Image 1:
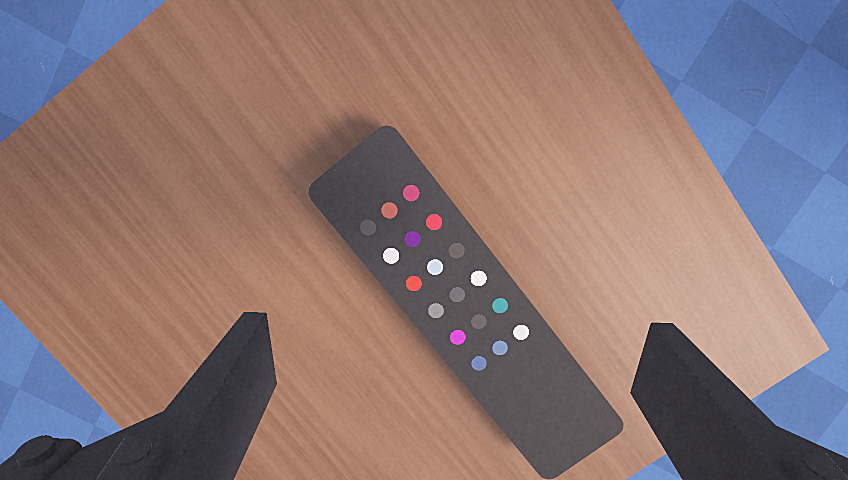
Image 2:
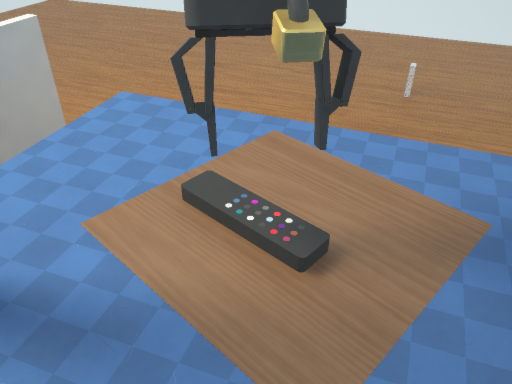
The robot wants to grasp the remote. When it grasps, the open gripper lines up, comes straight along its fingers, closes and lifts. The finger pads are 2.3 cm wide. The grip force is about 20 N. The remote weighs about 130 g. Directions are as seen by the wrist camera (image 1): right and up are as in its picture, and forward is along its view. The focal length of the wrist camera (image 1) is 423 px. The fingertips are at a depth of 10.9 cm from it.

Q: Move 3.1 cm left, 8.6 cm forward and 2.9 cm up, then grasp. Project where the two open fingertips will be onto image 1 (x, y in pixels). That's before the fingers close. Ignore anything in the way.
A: (272, 238) and (477, 244)

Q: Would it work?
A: No

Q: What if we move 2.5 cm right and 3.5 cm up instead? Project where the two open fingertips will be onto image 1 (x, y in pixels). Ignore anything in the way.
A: (367, 214) and (734, 224)

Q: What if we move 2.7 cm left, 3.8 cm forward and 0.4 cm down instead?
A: (233, 332) and (506, 339)

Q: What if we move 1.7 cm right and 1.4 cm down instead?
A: (337, 402) and (705, 411)
